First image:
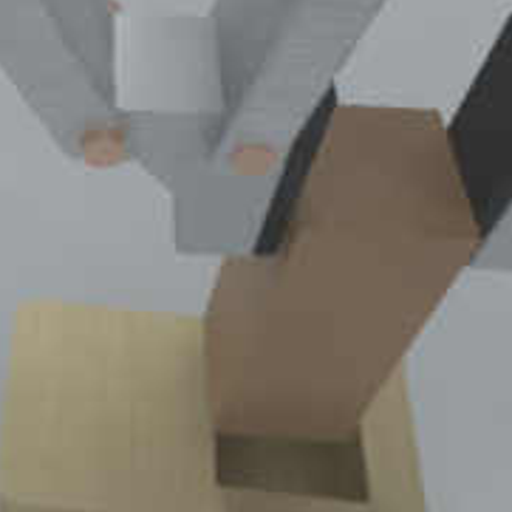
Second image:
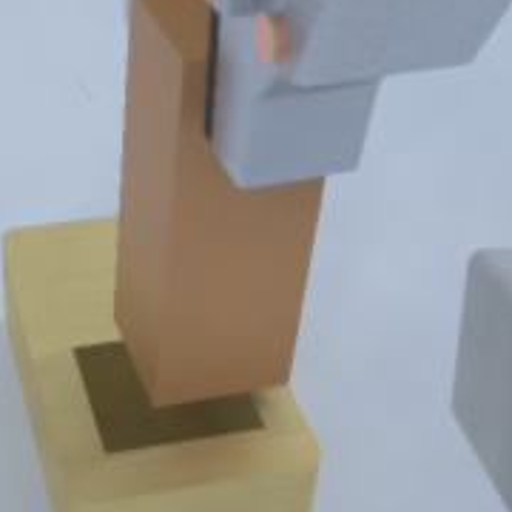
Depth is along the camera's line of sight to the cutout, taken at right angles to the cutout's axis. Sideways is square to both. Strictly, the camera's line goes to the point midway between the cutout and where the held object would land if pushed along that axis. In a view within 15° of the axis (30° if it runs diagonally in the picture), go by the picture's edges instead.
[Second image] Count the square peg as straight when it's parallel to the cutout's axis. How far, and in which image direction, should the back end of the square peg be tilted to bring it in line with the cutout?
2° to the left
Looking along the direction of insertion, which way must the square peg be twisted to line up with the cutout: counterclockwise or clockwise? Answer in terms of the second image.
clockwise
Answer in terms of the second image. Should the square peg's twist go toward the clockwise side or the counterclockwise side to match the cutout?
clockwise
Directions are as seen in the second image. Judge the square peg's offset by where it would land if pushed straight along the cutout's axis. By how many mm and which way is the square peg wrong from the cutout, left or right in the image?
4 mm right
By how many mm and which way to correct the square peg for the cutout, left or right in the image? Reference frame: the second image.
4 mm left
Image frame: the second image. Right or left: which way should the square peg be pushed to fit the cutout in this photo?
It should be pushed to the left.
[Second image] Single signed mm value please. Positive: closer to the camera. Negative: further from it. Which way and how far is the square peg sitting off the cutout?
-4
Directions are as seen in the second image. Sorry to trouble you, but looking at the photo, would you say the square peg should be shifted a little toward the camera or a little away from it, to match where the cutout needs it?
toward
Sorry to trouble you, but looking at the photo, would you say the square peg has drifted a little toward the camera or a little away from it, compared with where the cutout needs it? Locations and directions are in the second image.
away
